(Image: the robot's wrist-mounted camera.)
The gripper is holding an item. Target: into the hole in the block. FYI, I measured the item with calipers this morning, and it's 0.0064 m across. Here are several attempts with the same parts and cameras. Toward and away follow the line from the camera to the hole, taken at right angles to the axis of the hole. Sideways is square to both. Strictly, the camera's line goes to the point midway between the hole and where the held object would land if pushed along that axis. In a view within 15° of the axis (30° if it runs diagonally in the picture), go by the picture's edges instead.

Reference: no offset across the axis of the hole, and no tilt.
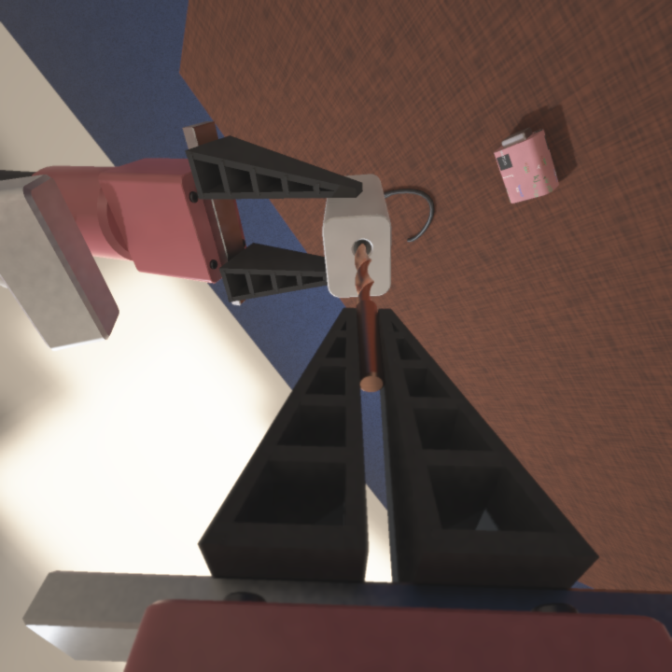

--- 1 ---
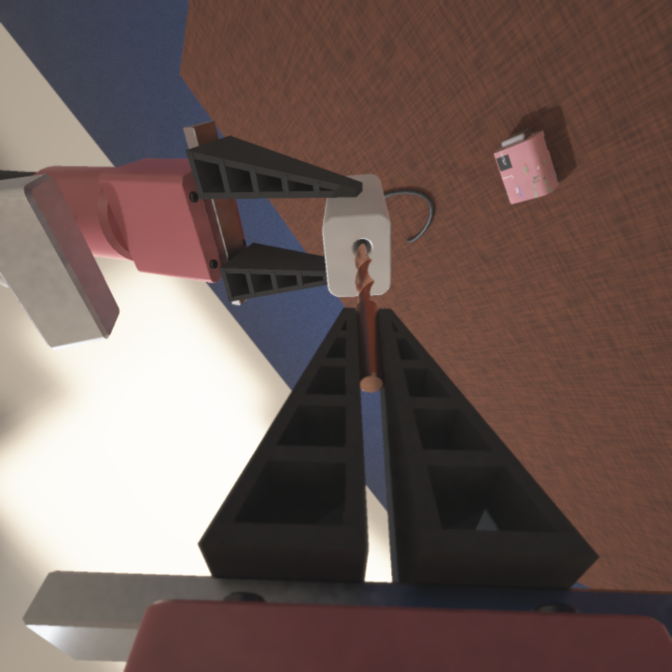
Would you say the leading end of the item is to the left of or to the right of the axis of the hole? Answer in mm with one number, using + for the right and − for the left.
0.2
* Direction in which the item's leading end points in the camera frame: [0.03, -0.60, 0.80]

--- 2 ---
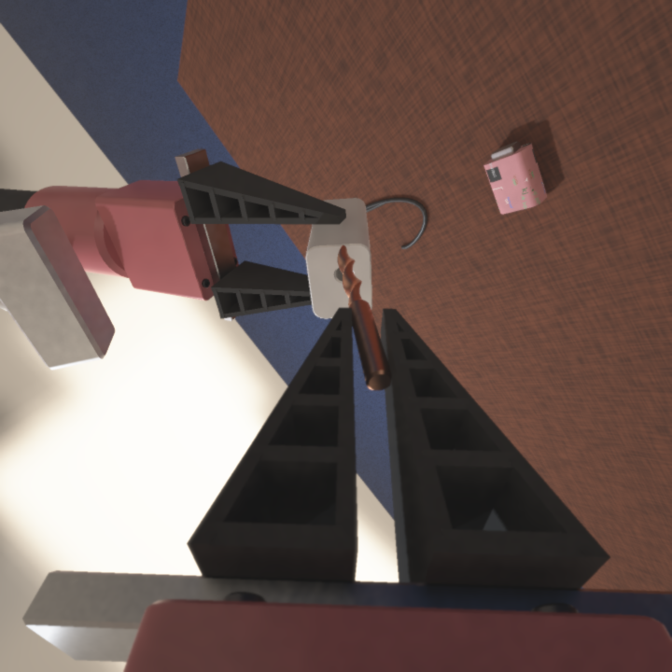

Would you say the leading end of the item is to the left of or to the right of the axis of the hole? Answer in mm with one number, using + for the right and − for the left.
-0.3
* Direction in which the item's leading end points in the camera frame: [-0.10, -0.59, 0.80]

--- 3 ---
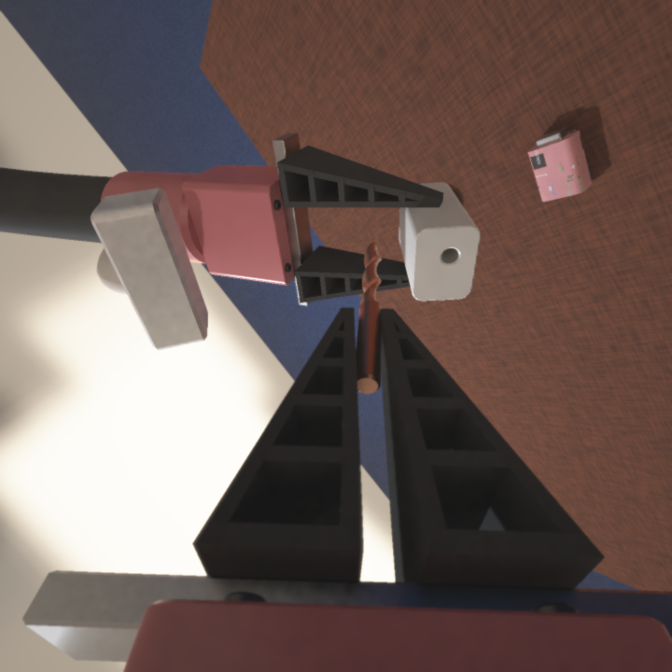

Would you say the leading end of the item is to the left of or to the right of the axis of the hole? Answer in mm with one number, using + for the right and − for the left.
-27.3
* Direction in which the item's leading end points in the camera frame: [0.10, -0.62, 0.78]
